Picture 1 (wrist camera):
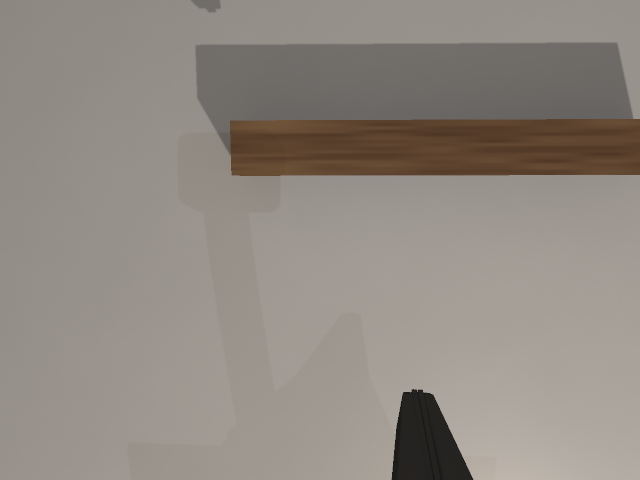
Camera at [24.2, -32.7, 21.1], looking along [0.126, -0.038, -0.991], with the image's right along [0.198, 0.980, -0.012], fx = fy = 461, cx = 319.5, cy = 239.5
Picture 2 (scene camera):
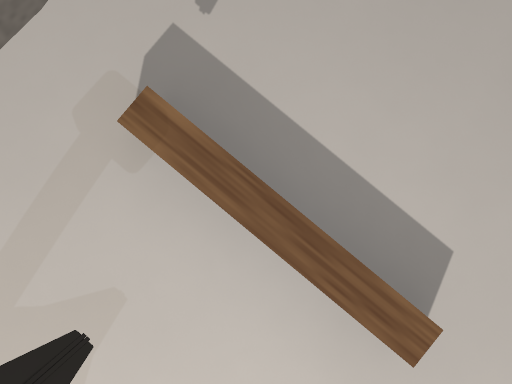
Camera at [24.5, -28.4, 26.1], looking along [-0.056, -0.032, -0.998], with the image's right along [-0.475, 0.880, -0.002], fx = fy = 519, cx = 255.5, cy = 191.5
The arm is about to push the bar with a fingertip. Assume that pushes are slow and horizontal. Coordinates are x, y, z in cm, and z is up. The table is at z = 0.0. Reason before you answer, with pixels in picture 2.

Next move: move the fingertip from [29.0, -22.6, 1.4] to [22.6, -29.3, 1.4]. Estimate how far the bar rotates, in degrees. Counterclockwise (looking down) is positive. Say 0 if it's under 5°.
Center of mass: [276, 224]
Path: [319, 370] to [259, 181]
Looking along the push, its line passes 0.2 cm left of the center of mass.
That leaves almost no lever to turn it.
Answer: 0
